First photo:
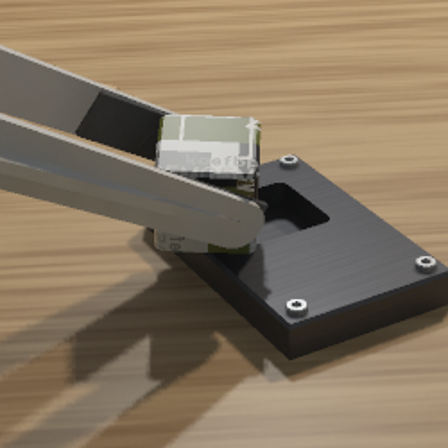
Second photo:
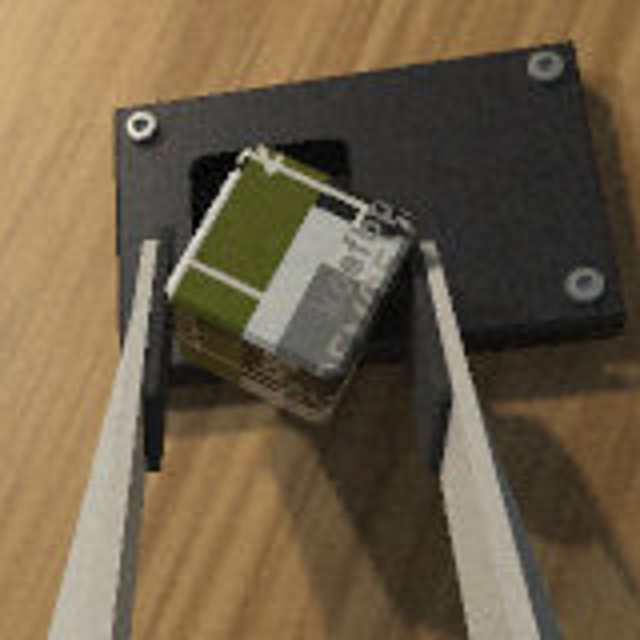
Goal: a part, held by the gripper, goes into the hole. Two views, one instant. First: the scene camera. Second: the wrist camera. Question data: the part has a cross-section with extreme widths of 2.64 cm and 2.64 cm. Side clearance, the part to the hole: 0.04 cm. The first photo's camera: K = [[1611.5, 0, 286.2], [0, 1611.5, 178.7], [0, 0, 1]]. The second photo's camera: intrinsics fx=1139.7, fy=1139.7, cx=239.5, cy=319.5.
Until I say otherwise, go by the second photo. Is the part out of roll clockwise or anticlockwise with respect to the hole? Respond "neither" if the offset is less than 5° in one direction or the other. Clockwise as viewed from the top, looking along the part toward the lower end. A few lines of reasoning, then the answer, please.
Across its lower end, its midline runs from [215, 284] to [355, 352]
Matched to the hole, that would run from [206, 322] to [362, 313]
So it's rolled about 31° clockwise
Answer: Clockwise

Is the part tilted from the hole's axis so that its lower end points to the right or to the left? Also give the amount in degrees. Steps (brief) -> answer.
Lower end at [284, 318]
20 mm back along its center line: [290, 272]
If it were straight, that would be at [264, 270]
The difference has a component of 23.2 px to the right
At about 7.16 px/mm, that's 23.2 / 7.16 = 3.2 mm
Its top leans asin(3.2 / 20) = 9° that way, so its lower end points to the left
Answer: Left, 9°

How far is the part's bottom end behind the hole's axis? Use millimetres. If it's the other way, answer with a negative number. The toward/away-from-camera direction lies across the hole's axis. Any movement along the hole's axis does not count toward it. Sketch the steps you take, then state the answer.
The second photo: lower end at [284, 318], hole at [272, 219]
The first photo: lower end at [207, 223], hole at [265, 212]
Let g be the gap along the axis, d the offset away from the second photo's camera, and s the offset to the right in the second photo
s ≈ -3.9 mm
In the second photo it looks -15.1 mm out along the axis: 0.44 g + 0.9 d + 0.02 s = -15.1
In the first photo it looks -2.3 mm out along the axis: 0.88 g + 0.34 d - 0.34 s = -2.3
Solving: g = 2.9 mm, d = -18.1 mm
Answer: -18.1

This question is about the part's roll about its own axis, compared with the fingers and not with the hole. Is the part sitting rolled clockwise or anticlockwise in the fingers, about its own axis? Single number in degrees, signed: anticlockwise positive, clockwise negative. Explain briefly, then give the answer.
Across its lower end, its midline runs from [215, 284] to [355, 352]
Square in the fingers, that would run from [206, 317] to [363, 318]
So it's rolled about 27° clockwise
Answer: -27
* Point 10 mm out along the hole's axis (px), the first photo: [264, 180]
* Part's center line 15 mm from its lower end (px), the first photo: [207, 178]
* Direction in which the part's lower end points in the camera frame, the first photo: [-0.05, 0.79, 0.61]
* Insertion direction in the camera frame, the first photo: [0.02, 0.88, 0.47]
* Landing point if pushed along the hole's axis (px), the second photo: [287, 324]
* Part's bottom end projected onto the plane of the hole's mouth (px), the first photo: [207, 232]

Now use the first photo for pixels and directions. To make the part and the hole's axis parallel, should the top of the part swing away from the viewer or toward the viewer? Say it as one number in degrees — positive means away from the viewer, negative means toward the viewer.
10

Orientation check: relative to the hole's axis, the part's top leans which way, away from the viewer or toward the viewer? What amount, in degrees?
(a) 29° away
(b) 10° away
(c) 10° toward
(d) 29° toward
c

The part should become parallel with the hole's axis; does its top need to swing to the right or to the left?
Left

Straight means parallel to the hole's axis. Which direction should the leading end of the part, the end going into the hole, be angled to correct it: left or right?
right
